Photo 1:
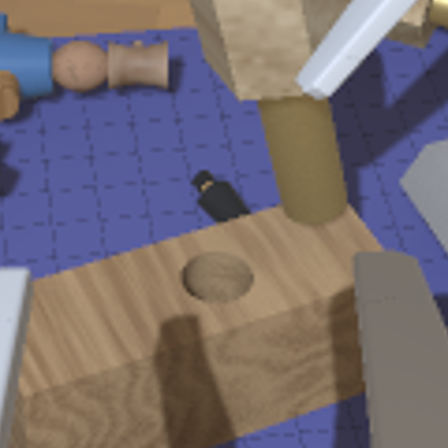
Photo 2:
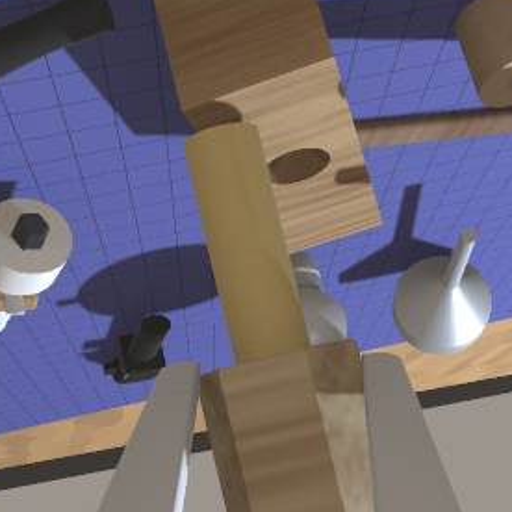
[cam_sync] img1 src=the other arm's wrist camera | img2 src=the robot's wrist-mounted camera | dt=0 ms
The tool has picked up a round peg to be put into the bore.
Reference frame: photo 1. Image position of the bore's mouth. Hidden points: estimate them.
(217, 277)
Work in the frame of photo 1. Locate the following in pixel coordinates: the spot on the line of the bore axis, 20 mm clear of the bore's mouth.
(220, 200)
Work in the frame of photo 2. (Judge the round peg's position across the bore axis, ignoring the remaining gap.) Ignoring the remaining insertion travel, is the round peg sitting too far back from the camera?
No.
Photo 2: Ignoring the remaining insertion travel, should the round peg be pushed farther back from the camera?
Yes.
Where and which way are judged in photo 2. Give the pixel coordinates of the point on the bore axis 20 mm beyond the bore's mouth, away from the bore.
(322, 258)
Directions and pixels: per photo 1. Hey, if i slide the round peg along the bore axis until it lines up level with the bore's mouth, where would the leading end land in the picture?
(313, 210)
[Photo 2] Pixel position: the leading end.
(220, 136)
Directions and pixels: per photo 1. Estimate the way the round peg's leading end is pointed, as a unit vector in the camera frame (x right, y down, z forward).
[0.21, 0.66, 0.72]
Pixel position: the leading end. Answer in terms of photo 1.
(314, 200)
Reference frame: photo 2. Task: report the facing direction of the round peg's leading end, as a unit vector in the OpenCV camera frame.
[-0.23, -0.97, 0.05]
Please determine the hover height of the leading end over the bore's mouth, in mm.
2.7 mm
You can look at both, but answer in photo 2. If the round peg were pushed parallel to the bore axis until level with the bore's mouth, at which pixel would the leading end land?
(216, 123)
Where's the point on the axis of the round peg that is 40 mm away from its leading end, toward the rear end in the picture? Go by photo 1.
(281, 49)
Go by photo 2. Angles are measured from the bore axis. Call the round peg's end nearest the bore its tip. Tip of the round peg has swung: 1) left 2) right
2
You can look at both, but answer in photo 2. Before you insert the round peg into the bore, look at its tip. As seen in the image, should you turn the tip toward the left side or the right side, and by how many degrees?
The left side, 2 degrees
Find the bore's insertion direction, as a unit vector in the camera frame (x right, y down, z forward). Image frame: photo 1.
[-0.01, 0.71, 0.70]
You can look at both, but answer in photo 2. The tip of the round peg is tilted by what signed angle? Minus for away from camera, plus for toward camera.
+13°
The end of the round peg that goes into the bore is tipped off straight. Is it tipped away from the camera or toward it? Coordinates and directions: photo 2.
toward
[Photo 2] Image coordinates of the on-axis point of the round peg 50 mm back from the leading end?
(289, 422)
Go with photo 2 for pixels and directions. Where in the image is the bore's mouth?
(296, 166)
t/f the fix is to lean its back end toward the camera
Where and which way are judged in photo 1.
false
